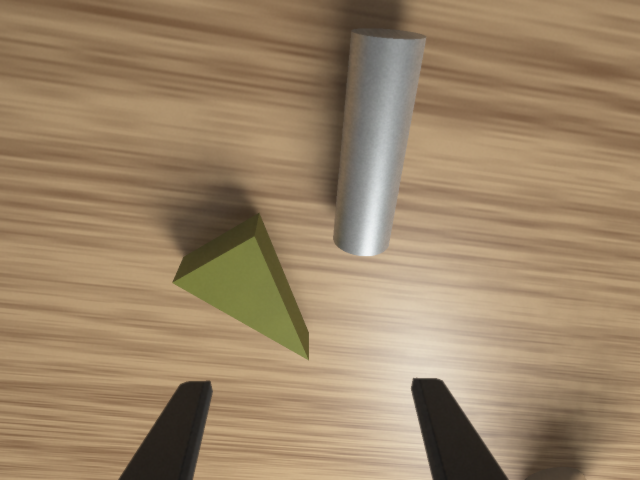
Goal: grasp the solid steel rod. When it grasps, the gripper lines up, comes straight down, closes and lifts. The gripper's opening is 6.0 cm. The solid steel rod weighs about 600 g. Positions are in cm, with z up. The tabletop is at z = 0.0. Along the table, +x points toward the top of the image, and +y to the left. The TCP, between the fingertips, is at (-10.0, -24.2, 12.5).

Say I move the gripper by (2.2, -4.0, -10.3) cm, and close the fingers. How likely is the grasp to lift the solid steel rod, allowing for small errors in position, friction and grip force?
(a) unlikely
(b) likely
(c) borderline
c

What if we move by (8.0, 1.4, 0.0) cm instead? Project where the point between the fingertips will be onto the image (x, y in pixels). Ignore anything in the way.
(237, 121)

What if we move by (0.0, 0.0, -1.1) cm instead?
(312, 354)

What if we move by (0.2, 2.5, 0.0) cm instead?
(227, 380)

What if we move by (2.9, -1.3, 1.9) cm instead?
(369, 371)

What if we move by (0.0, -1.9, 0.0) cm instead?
(376, 382)

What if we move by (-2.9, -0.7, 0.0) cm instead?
(334, 438)

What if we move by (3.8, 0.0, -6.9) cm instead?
(310, 173)
